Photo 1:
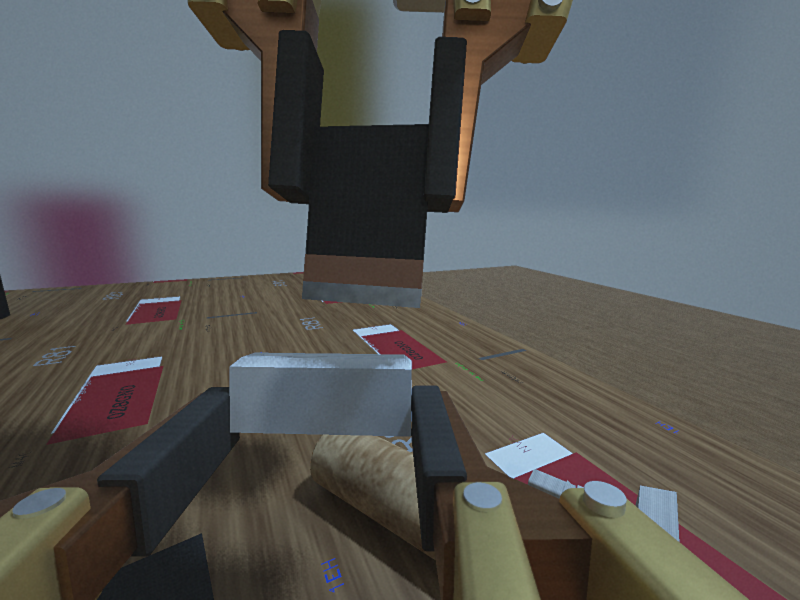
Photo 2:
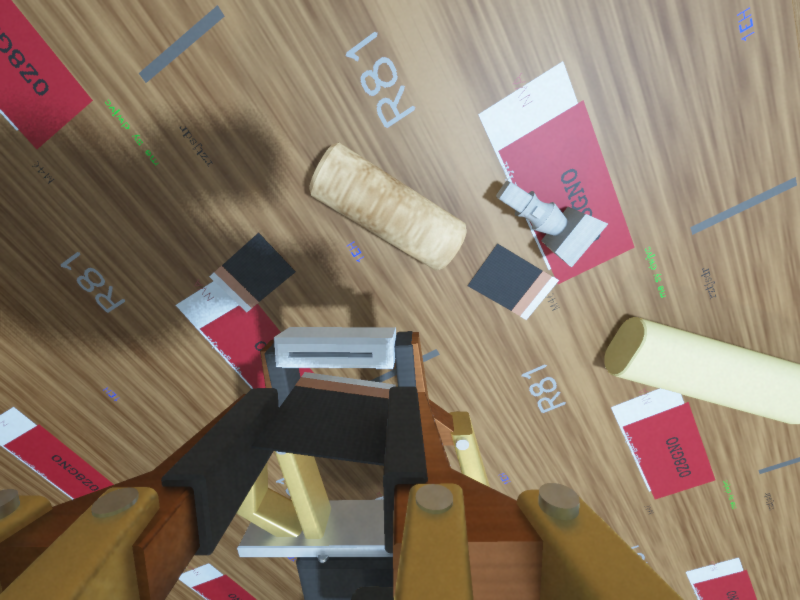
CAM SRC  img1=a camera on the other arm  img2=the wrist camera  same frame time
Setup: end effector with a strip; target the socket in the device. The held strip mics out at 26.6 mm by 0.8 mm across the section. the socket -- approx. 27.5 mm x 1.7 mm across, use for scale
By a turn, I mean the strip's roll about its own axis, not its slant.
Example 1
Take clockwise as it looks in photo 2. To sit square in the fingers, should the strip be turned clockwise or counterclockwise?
Counterclockwise
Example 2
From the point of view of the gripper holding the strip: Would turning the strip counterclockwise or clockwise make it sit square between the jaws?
Counterclockwise
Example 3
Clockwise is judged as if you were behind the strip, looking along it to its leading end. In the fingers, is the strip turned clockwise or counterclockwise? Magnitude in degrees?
Clockwise, 9.0°
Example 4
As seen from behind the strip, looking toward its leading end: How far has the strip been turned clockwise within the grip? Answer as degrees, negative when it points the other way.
+9.0
